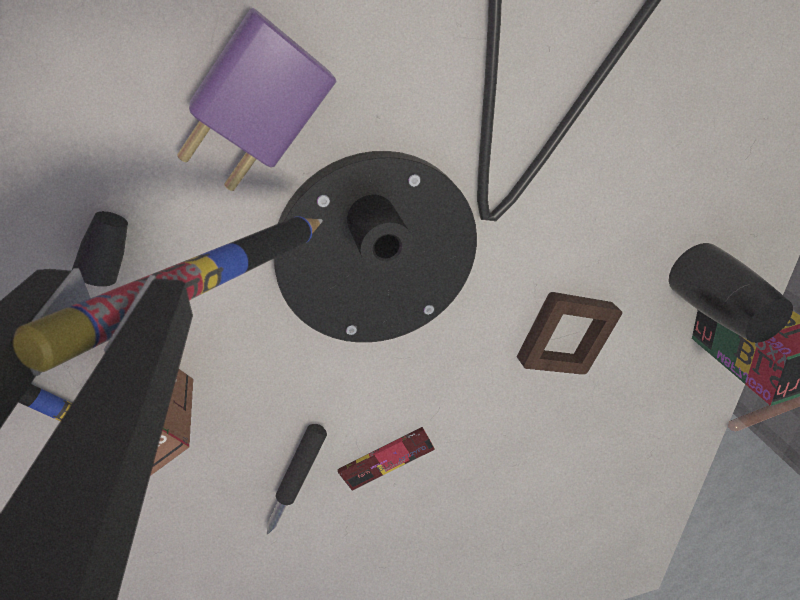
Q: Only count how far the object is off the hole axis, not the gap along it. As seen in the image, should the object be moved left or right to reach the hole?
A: Right

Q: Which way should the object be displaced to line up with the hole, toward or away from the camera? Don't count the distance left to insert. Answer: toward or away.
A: away

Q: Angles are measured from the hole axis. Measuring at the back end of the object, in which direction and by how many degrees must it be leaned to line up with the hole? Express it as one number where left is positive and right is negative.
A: -28°

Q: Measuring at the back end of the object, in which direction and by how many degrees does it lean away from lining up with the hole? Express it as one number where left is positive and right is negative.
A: +28°

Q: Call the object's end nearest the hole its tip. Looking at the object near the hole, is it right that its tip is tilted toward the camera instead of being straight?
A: No

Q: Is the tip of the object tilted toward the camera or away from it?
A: away

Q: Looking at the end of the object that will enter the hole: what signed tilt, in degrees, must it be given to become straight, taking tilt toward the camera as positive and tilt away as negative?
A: 26°
